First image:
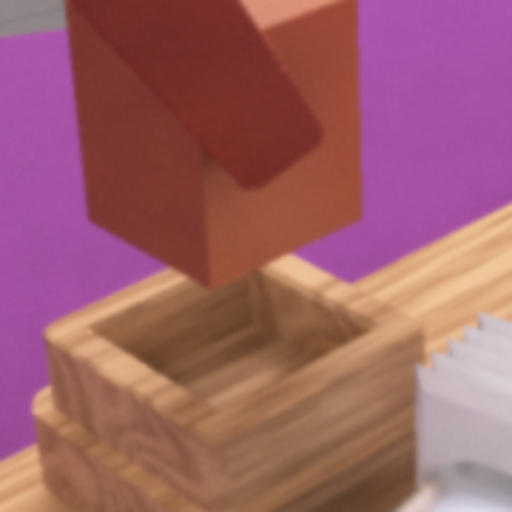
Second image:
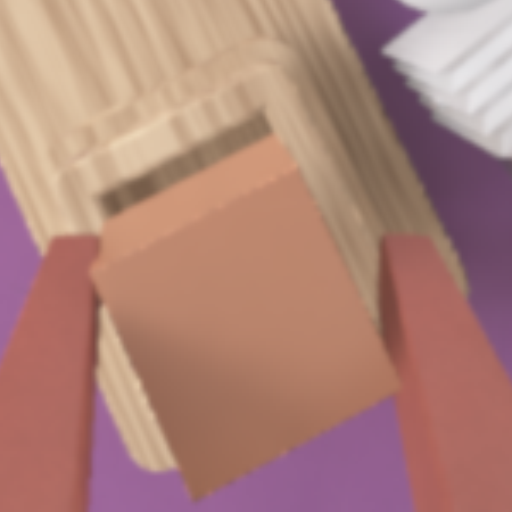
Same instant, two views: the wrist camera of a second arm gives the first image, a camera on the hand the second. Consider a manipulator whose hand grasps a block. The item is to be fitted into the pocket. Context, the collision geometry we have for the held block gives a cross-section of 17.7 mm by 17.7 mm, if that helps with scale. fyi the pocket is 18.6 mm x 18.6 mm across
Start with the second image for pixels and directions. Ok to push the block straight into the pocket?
Yes. It's lined up and straight, so guide it straight in.
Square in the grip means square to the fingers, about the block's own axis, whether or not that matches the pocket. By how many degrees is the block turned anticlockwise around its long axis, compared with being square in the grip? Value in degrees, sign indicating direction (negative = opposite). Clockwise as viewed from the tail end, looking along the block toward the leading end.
26
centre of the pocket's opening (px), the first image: (232, 326)
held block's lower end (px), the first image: (224, 221)
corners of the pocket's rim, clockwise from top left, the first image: (93, 327), (243, 256), (373, 325), (219, 406)
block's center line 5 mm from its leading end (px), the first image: (221, 171)
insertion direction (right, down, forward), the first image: [0.06, 0.86, 0.51]
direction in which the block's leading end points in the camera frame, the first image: [0.06, 0.86, 0.51]
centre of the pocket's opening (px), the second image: (223, 243)
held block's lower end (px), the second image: (232, 269)
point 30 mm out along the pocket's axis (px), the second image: (238, 320)
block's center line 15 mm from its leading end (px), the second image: (241, 309)
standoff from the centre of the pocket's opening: 11 mm
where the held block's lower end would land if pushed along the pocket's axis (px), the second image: (227, 244)
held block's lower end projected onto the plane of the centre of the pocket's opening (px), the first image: (232, 328)
